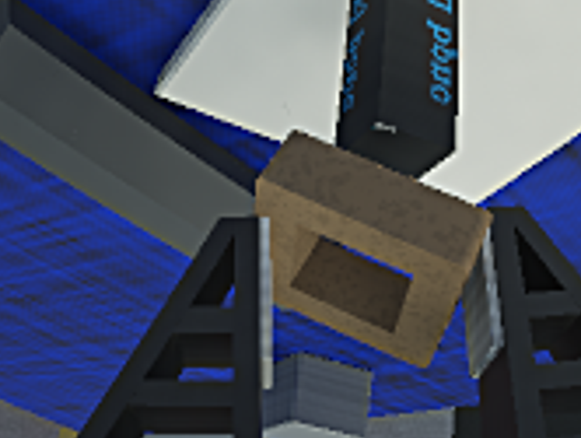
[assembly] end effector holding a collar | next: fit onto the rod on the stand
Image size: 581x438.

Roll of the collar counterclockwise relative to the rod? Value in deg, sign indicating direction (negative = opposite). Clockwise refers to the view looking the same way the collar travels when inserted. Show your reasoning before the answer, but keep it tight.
Across its leading end, its midline runs from [285, 188] to [472, 269]
Matched to the rod, that would run from [297, 166] to [453, 288]
So it's rolled about 26° counterclockwise
Answer: 26
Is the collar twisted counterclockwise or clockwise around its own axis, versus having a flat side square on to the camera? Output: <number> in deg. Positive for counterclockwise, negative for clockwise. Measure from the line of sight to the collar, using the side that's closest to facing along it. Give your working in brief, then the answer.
Across its leading end, its midline runs from [285, 188] to [472, 269]
Square to the camera, that would run from [287, 180] to [467, 277]
So it's rolled about 9° counterclockwise
Answer: 9
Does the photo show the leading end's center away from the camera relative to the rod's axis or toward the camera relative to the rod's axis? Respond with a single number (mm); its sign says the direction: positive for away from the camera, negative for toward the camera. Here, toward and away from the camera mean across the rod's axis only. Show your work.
Leading end at [377, 229], rod at [393, 156]
Gap along the axis ≈ 11.6 mm
Pushed straight on, it lands at [385, 137]
Its miss has a component of 18.5 px toward the camera
Scale that way ≈ 4.6 px/mm
Offset = 18.5 / 4.6 = 4.0 mm
Answer: -4.0
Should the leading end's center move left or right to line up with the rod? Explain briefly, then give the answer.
Leading end at [377, 229], rod at [393, 156]
Gap along the axis ≈ 11.6 mm
Pushed straight on, it lands at [385, 137]
Its miss has a component of 9.8 px left
Scale that way ≈ 8.77 px/mm
Offset = 9.8 / 8.77 = 1.1 mm
Answer: right
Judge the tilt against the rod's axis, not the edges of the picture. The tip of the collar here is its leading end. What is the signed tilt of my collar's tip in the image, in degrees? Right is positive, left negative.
20°
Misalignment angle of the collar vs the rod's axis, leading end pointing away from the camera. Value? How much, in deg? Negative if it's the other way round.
9
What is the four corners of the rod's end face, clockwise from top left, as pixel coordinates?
[332, 161], [377, 121], [456, 151], [407, 187]
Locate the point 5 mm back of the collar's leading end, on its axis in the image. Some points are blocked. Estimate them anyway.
[357, 264]
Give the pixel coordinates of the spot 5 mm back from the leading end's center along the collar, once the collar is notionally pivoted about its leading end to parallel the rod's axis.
[373, 272]
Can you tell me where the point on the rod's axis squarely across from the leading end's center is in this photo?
[386, 246]
